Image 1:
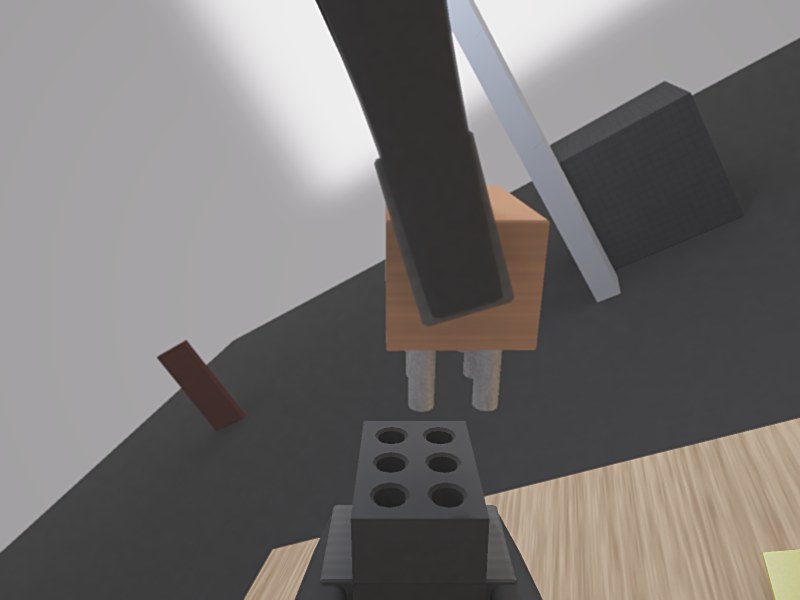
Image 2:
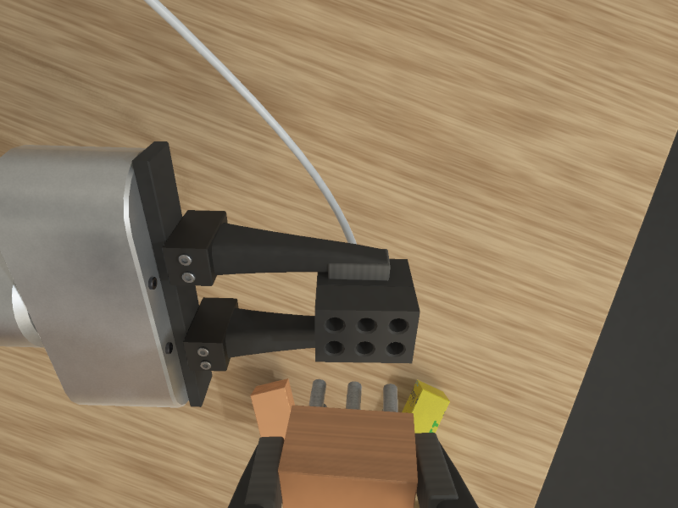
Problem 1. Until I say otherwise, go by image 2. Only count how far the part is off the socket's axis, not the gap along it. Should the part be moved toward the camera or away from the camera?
toward the camera

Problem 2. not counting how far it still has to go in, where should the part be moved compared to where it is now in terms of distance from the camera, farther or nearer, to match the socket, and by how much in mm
nearer, 5 mm

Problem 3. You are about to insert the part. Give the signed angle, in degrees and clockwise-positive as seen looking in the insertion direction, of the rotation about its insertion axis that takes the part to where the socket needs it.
+2°

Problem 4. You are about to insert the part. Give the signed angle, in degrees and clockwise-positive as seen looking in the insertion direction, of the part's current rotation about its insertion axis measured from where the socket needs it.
-2°

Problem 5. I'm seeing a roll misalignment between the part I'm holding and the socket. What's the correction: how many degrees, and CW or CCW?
2° CW

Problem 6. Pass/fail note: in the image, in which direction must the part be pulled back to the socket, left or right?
Right

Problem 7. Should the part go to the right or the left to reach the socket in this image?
The right

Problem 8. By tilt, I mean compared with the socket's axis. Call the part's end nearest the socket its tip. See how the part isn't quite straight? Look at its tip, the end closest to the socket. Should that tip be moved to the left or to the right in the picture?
Left
